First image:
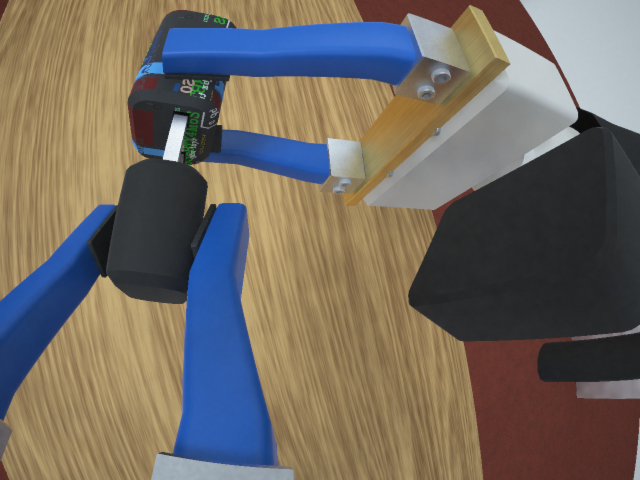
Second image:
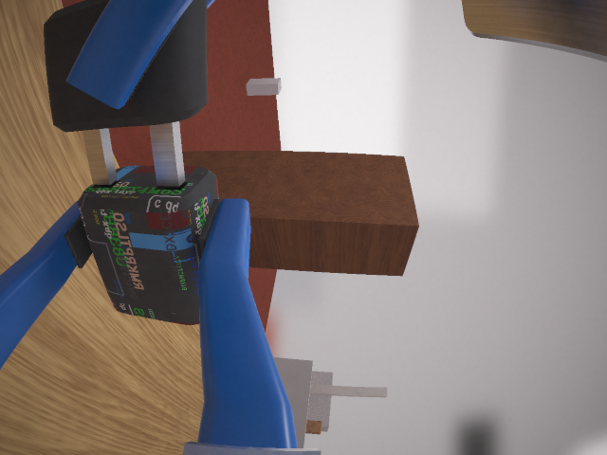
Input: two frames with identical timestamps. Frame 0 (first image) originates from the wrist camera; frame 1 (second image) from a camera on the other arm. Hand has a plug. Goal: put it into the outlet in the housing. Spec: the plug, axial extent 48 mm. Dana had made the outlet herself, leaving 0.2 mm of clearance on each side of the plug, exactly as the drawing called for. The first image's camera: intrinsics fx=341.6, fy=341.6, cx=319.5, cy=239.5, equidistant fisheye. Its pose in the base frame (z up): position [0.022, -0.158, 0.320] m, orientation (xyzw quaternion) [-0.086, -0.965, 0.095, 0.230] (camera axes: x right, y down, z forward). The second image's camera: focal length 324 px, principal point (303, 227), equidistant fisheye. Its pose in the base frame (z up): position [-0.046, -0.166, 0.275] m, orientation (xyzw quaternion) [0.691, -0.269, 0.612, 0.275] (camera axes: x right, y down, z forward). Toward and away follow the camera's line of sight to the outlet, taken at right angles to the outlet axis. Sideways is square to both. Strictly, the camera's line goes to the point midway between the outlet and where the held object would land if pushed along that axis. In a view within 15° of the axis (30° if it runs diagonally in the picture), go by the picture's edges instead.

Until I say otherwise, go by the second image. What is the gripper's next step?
It's lined up and straight, so guide it straight in.
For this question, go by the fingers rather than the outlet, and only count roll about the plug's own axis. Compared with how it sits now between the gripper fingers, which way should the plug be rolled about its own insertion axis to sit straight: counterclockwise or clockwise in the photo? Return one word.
counterclockwise
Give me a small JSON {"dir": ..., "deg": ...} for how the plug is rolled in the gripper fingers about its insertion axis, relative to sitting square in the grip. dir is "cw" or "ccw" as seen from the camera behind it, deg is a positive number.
{"dir": "cw", "deg": 21.8}
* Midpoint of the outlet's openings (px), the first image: (179, 139)
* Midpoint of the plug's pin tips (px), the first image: (179, 140)
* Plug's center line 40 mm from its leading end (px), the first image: (156, 265)
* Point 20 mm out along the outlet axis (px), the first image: (167, 197)
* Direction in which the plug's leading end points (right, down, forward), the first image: [0.01, -0.96, 0.29]
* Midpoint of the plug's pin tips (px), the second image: (136, 183)
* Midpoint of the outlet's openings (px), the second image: (136, 184)
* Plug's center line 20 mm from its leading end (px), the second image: (125, 110)
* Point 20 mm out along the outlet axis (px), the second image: (125, 111)
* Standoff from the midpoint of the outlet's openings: 0.2 mm
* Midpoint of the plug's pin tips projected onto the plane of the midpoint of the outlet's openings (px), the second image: (136, 184)
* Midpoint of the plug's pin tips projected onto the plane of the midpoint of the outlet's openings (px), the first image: (179, 139)
